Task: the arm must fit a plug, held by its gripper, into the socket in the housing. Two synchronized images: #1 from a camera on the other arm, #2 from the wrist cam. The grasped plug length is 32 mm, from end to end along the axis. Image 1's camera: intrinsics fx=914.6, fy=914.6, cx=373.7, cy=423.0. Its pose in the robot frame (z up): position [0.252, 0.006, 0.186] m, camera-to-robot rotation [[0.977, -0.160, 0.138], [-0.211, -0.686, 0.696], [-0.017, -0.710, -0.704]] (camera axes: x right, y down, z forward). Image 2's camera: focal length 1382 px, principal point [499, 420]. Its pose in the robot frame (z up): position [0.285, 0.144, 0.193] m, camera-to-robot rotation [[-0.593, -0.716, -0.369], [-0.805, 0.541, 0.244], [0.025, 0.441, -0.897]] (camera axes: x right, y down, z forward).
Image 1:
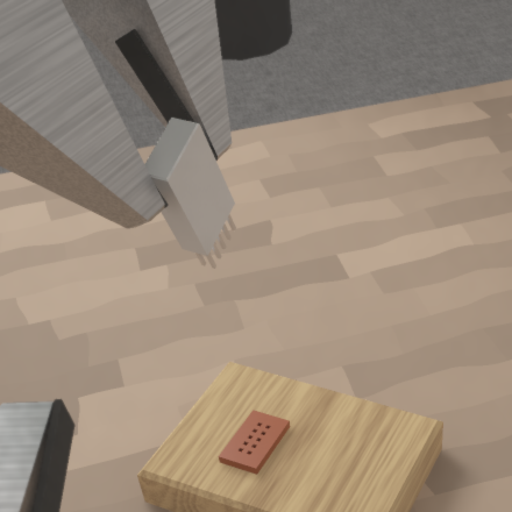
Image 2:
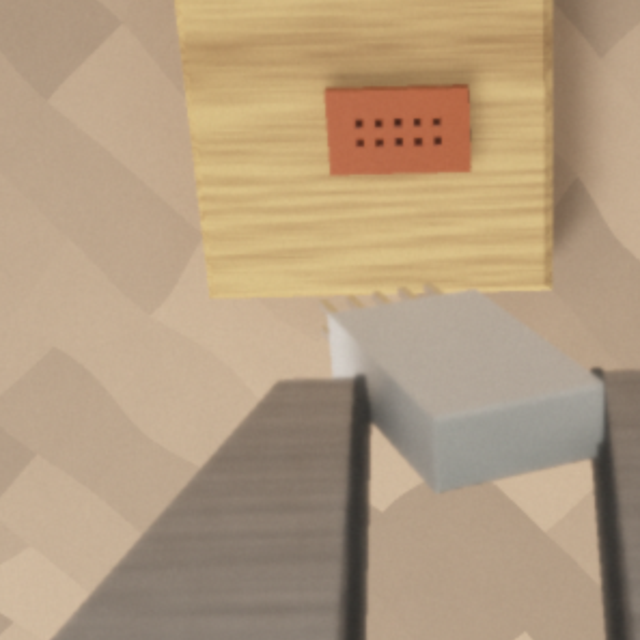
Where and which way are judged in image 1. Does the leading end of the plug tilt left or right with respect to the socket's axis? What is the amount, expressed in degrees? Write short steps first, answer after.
Leading end at [219, 246]
30 mm back along its center line: [172, 155]
If it were straight, that would be at [198, 115]
The difference has a component of 30.7 px left
At about 5.31 px/mm, that's 30.7 / 5.31 = 5.8 mm
Its rear end leans asin(5.8 / 30) = 11° that way, so its leading end points right
So: 11° right

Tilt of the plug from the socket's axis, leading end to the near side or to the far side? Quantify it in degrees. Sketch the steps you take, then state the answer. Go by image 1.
If it were straight, the plug would be seen about 57° from end-on
It's seen about 38° from end-on
Its rear end leans 57 - 38 = 19° to the near side, so its leading end points to the far side
So: 19° to the far side
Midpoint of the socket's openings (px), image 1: [254, 438]
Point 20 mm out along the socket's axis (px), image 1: [245, 381]
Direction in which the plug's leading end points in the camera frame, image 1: [0.14, 0.39, 0.91]
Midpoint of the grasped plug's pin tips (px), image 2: [376, 308]
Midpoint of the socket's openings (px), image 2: [398, 132]
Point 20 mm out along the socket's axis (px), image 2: [391, 175]
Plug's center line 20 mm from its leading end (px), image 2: [459, 382]
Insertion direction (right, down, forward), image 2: [-0.03, -0.44, 0.90]
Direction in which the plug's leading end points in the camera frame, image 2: [-0.41, -0.37, 0.84]
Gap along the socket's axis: 59.5 mm
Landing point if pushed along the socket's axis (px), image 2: [401, 141]
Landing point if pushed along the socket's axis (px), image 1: [250, 437]

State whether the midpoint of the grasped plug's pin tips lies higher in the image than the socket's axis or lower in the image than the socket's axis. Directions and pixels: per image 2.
Lower

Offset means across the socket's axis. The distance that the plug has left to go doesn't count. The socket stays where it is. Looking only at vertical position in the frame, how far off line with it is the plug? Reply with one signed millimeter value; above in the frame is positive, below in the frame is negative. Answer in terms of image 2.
-1.1 mm
